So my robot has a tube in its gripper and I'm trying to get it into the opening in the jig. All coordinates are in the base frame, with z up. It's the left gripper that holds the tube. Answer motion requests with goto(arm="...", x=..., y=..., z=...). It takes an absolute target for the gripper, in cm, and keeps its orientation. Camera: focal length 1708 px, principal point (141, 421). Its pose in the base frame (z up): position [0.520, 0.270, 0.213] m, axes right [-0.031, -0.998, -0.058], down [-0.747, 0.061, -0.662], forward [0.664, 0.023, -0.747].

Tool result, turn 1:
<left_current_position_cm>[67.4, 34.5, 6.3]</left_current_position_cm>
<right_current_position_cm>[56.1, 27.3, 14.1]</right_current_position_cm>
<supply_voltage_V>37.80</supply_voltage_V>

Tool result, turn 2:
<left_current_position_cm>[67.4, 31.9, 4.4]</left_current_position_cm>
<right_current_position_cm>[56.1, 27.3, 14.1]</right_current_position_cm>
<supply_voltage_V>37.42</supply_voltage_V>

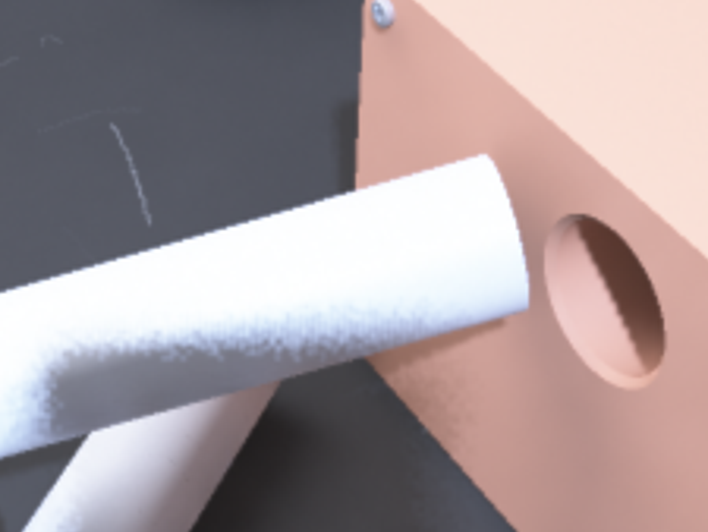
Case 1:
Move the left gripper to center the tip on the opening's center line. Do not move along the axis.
goto(arm="left", x=66.1, y=31.3, z=4.1)
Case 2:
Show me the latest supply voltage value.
37.42 V
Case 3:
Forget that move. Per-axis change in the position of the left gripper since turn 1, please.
[0.0, -2.6, -1.9]
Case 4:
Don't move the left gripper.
goto(arm="left", x=67.4, y=31.9, z=4.4)
